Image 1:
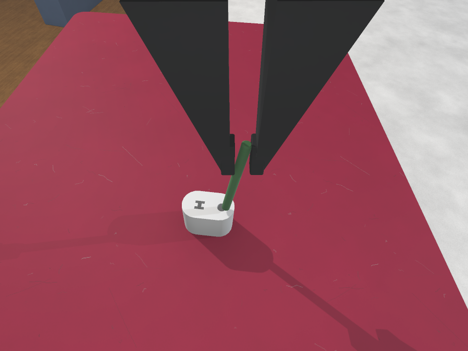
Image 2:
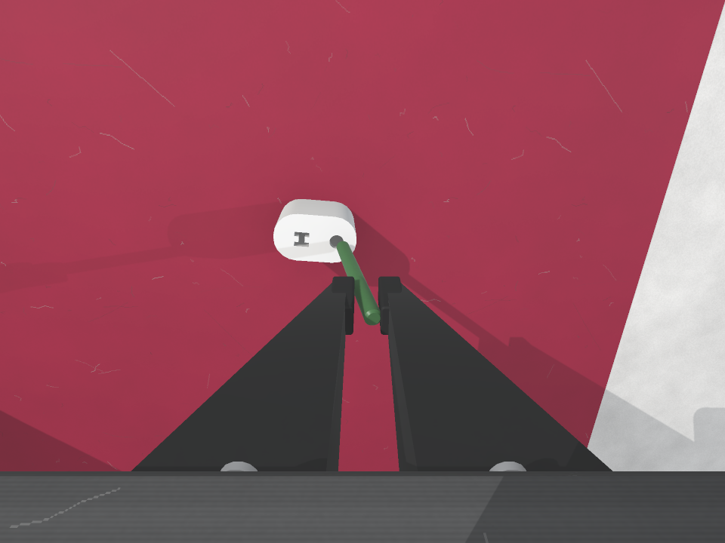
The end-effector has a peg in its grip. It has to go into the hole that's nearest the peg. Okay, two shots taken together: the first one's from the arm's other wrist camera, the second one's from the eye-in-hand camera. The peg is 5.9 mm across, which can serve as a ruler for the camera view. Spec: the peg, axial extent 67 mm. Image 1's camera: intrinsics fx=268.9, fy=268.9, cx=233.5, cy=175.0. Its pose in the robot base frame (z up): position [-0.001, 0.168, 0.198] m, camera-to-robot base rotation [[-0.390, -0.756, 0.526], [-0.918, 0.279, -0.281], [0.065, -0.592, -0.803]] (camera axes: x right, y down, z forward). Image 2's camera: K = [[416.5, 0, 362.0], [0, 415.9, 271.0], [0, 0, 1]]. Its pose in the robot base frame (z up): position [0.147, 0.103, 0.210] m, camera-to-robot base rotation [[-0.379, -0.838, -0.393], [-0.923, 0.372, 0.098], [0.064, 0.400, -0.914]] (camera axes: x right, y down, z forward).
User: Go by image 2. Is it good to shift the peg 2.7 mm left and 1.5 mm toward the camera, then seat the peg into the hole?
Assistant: Not yet. Tilt the peg's tail end 7° left, pivoting on its tip. Then make that move, and slide it straight in.
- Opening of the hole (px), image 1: (221, 207)
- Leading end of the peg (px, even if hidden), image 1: (225, 207)
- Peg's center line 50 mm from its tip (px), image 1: (240, 164)
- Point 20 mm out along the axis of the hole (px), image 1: (222, 192)
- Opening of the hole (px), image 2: (336, 241)
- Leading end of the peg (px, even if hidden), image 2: (342, 246)
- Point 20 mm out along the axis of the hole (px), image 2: (336, 257)
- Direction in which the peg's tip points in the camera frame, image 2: [-0.19, -0.39, 0.90]
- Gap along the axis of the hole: 2.3 mm
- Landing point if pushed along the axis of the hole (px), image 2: (342, 244)
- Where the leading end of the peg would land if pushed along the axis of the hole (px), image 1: (225, 209)

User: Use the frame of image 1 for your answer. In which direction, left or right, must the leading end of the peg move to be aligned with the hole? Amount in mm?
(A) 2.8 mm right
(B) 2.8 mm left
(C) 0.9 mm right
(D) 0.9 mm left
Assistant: B

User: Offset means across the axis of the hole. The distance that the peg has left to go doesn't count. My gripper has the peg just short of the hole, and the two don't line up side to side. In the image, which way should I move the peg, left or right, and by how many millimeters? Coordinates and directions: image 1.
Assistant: Left, 2.8 mm

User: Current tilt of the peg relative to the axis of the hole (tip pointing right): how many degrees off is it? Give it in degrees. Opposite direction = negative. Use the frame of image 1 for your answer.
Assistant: -7

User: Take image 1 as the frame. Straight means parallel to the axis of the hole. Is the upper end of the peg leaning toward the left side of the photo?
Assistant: No

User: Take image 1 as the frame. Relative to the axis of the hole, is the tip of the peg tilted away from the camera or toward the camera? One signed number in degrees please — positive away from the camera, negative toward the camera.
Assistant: 0

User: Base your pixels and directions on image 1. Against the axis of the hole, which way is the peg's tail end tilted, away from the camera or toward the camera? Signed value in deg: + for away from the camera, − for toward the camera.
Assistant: 0

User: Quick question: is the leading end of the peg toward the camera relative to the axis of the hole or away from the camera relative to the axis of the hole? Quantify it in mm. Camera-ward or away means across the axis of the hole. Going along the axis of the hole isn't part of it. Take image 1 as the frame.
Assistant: Toward, 1.3 mm
